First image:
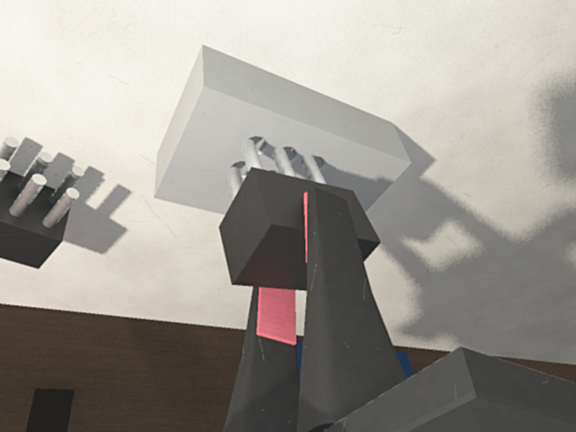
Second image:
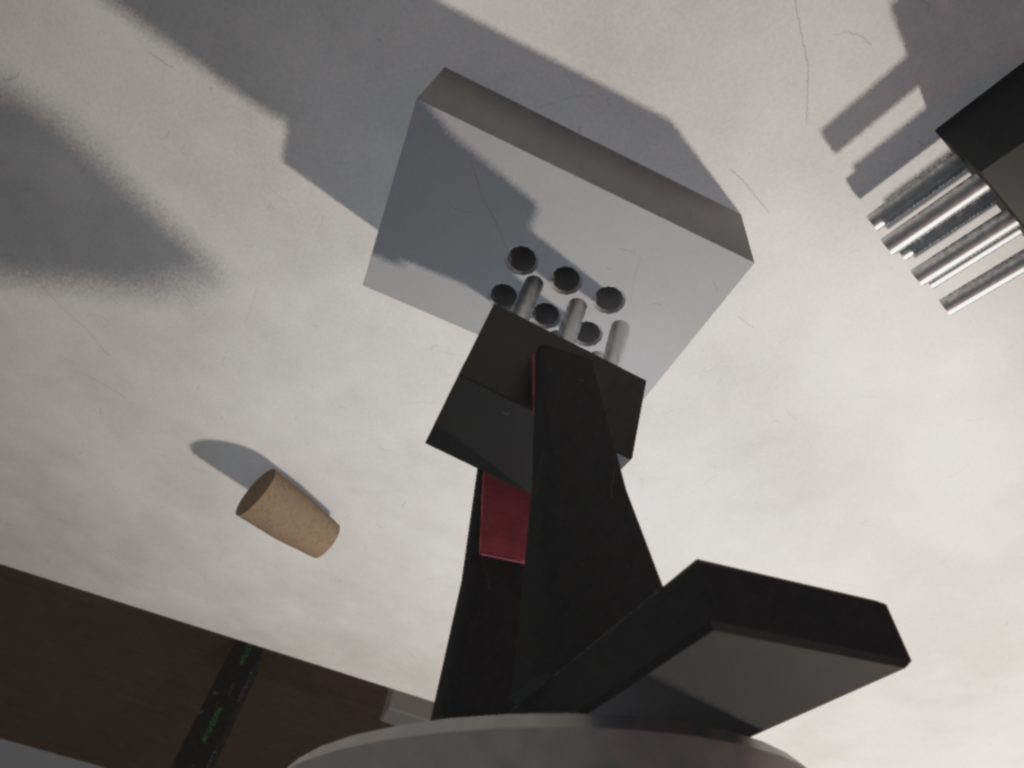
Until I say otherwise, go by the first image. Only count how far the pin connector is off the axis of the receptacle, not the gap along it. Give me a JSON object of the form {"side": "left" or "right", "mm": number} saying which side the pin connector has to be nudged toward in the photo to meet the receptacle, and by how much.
{"side": "right", "mm": 2.7}
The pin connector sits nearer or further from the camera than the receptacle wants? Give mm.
Nearer, 4.8 mm.
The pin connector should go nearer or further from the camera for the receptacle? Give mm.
Further, 4.8 mm.
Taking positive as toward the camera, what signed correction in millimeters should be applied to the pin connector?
-4.8 mm
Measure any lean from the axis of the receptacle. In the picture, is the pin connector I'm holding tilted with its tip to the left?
Yes
